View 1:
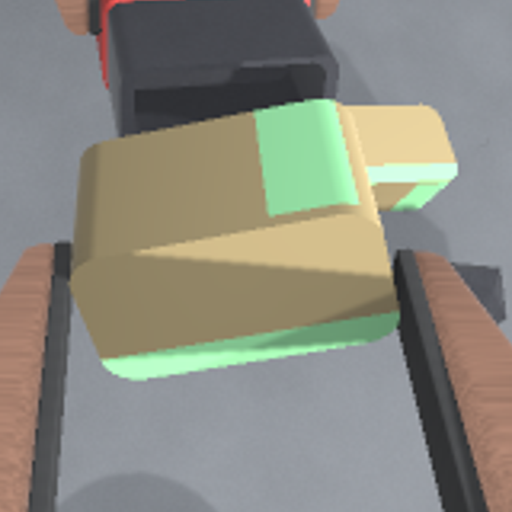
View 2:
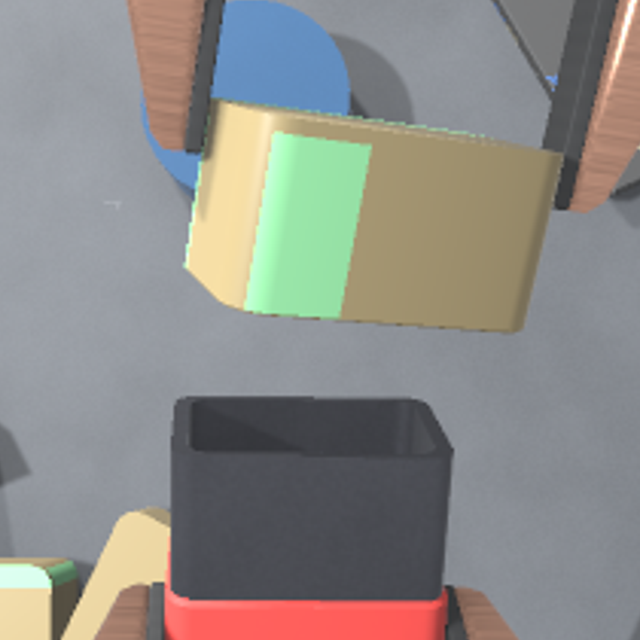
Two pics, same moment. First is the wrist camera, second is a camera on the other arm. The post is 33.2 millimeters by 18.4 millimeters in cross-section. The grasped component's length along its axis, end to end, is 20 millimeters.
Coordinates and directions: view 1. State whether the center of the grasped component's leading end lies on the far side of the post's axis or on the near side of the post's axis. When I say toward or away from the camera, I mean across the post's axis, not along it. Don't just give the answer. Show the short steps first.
View 1: leading end at (224, 180), post at (229, 112)
View 2: leading end at (350, 297), post at (306, 424)
Let g be the gap along the axis, d the offset away from view 1's camera, and s the offset to the right in view 1
s ≈ -3.6 mm
In view 1 it looks 8.4 mm out along the axis: 0.64 g + 0.77 d + 0.01 s = 8.4
In view 2 it looks 15.0 mm out along the axis: 0.92 g + 0.37 d - 0.16 s = 15.0
Solving: g = 16.9 mm, d = -3.1 mm
Answer: Near side

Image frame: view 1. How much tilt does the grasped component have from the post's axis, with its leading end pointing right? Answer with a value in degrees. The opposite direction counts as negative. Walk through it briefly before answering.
Leading end at (224, 180)
20 mm back along its center line: (235, 300)
If it were straight, that would be at (259, 295)
The difference has a component of 24.4 px left
At about 8.43 px/mm, that's 24.4 / 8.43 = 2.9 mm
Its rear end leans asin(2.9 / 20) = 8° that way, so its leading end points right
Answer: 8

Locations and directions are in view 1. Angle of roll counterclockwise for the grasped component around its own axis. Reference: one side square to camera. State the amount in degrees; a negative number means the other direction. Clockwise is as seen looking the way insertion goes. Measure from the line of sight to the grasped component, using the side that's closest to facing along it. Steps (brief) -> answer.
Across its leading end, its midline runs from (94, 205) to (360, 154)
Square to the camera, that would run from (89, 190) to (362, 170)
So it's rolled about 9° counterclockwise
Answer: 9

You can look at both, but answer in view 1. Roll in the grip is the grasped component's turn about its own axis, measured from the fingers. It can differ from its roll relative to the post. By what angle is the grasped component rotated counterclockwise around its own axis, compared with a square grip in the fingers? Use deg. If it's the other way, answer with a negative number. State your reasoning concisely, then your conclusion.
Across its leading end, its midline runs from (94, 205) to (360, 154)
Square in the fingers, that would run from (88, 177) to (361, 182)
So it's rolled about 16° counterclockwise
Answer: 16

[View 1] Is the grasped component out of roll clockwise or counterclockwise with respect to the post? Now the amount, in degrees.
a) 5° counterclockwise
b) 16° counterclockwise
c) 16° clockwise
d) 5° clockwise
b
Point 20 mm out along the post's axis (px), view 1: (260, 204)
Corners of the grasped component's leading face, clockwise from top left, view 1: (70, 146), (347, 91), (373, 213), (115, 259)
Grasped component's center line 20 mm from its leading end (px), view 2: (382, 127)
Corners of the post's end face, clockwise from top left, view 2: (175, 395), (425, 398), (459, 458), (169, 456)
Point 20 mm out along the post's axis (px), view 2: (312, 268)
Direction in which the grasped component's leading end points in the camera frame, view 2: [-0.15, 0.96, 0.22]
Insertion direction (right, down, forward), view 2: [-0.01, 0.97, 0.26]
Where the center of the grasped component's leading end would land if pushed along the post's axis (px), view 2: (344, 432)
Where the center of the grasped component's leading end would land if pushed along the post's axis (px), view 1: (201, 103)

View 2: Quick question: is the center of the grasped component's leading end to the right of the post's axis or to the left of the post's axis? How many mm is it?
Right, 4.6 mm

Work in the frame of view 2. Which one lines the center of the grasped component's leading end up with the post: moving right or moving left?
Left
